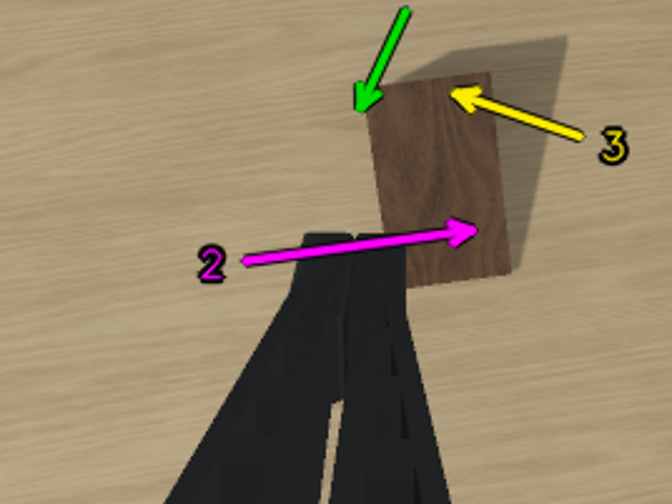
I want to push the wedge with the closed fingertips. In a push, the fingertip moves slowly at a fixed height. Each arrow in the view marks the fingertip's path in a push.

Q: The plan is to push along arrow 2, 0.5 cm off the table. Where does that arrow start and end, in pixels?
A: From (246, 260) to (471, 230)

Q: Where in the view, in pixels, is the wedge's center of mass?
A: (435, 155)

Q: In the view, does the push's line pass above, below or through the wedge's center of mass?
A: Below it

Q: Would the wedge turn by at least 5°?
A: Yes.
